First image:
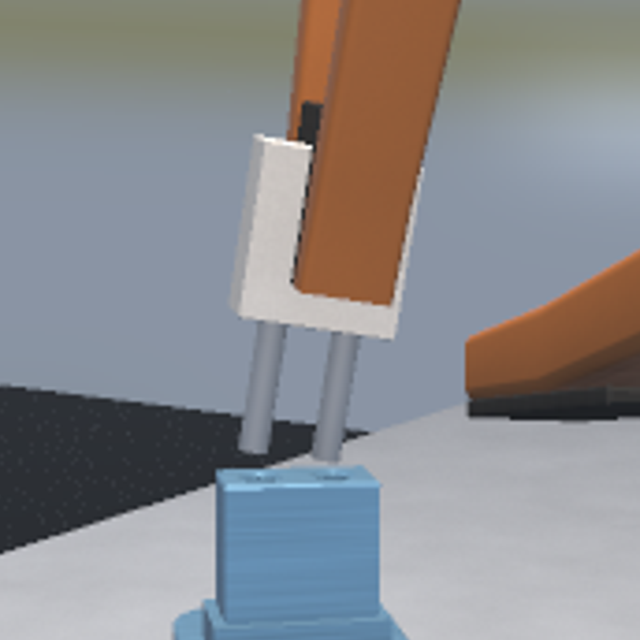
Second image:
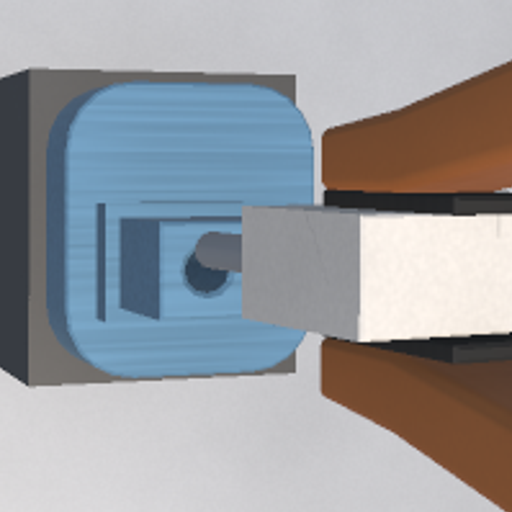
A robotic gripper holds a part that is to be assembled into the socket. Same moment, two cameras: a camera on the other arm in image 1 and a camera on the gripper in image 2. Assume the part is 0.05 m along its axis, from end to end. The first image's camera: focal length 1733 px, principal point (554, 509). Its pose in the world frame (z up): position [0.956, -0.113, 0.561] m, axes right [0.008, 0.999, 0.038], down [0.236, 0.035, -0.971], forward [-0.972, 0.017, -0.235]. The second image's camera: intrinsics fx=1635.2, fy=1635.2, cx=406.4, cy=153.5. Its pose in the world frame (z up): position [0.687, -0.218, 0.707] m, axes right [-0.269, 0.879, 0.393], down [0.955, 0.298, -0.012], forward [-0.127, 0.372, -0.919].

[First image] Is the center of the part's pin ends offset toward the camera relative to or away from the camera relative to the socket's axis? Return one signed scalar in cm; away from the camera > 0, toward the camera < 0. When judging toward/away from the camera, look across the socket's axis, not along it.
+0.3

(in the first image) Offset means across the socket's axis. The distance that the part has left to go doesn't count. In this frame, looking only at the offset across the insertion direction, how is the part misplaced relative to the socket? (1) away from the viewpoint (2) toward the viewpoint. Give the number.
1

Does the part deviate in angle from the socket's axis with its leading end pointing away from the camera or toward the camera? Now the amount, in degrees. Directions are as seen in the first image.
0 degrees

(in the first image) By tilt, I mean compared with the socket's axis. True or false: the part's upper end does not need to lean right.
true

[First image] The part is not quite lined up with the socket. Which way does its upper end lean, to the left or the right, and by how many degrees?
To the right, 9°
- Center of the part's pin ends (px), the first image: (289, 454)
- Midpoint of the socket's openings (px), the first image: (297, 475)
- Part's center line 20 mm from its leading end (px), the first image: (308, 335)
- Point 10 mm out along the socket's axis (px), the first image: (297, 415)
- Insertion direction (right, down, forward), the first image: [-0.04, 0.97, 0.24]
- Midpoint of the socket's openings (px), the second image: (252, 269)
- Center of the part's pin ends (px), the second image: (253, 248)
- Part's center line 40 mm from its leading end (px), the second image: (415, 268)
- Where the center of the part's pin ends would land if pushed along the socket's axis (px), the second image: (246, 247)
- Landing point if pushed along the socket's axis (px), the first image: (289, 472)
